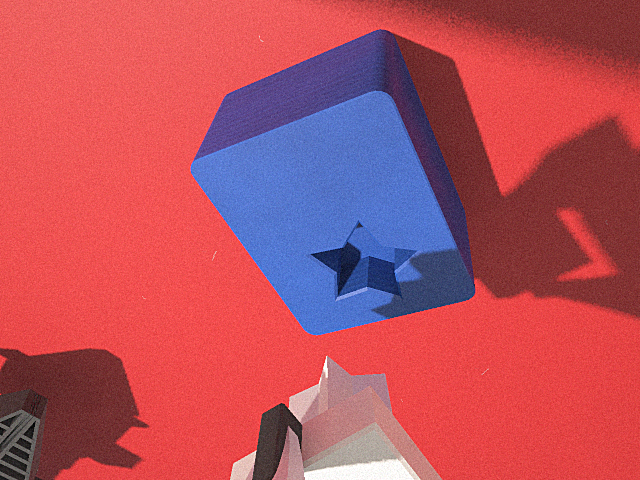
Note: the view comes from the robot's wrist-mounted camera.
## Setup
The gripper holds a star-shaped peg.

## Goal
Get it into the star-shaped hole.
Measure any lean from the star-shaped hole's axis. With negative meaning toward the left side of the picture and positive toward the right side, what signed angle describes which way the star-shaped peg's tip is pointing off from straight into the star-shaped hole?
-5°
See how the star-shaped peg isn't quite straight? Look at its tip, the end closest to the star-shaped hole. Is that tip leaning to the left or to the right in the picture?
Left
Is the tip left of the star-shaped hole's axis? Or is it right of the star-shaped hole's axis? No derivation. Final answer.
Left
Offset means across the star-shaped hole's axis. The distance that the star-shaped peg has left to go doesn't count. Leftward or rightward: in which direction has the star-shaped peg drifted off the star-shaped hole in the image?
Leftward
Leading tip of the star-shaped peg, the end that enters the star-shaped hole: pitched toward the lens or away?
Away
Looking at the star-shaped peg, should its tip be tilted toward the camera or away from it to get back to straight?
toward
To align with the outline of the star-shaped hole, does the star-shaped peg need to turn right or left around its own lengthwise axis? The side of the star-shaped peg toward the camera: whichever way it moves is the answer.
Right
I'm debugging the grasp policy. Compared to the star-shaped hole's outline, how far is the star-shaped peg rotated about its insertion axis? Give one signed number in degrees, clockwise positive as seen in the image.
-9°
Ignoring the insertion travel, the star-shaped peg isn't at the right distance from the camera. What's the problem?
It's too far from the camera.
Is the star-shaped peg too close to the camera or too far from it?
Too far
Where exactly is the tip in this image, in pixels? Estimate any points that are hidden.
(341, 398)
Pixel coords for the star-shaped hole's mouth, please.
(364, 267)
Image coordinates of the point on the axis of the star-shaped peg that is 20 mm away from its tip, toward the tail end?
(343, 439)
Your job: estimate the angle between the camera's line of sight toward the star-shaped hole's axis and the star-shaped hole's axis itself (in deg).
44
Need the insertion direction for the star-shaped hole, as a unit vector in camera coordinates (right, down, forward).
[0.11, -0.65, 0.75]
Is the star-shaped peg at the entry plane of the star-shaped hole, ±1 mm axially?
No
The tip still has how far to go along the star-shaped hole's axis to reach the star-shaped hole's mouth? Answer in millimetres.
50.1 mm
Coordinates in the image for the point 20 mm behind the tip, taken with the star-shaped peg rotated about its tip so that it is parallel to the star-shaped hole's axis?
(336, 455)
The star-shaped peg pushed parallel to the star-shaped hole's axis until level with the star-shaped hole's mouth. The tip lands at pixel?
(351, 288)
